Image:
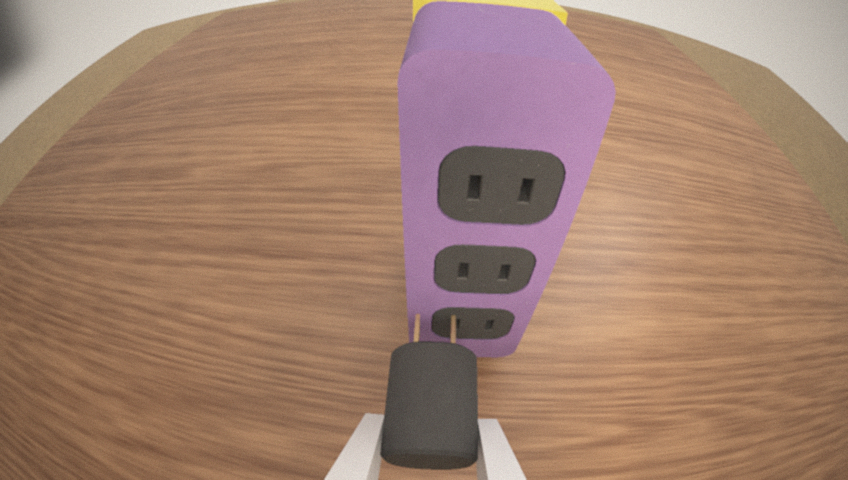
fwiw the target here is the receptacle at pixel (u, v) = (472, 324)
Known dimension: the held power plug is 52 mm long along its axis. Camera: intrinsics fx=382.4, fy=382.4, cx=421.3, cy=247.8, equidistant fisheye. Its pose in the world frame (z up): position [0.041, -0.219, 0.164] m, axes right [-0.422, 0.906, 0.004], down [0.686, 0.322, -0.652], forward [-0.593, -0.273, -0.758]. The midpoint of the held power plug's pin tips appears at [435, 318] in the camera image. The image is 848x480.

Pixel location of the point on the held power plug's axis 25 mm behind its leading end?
[432, 381]
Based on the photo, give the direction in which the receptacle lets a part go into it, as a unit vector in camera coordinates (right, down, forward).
[0.06, -0.76, 0.65]
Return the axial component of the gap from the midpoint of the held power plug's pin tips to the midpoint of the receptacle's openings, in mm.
0.3
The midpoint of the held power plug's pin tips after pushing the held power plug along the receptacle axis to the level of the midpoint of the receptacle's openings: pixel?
[435, 317]
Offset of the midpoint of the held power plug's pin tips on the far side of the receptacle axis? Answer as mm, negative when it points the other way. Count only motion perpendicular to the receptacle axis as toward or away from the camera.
-5.1
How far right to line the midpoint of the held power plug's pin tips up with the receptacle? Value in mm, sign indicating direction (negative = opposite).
13.5
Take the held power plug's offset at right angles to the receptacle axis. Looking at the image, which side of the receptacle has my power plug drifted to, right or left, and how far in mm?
Left, 13.5 mm
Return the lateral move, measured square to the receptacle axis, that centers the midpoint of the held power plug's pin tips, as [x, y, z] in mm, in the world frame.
[-5.1, 12.8, -4.2]
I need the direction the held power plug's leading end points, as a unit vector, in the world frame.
[-0.93, -0.37, -0.04]
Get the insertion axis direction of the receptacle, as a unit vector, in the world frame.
[-0.93, -0.37, 0.00]
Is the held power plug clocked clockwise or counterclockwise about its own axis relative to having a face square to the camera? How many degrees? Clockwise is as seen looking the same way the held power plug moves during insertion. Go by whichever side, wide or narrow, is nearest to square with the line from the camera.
0°
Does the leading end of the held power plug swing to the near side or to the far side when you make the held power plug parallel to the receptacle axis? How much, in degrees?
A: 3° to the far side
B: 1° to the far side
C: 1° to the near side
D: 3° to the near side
D
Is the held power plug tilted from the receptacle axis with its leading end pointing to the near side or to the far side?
Far side
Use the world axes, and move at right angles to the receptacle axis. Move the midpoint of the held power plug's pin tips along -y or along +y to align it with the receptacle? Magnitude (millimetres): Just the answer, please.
12.8 mm +y
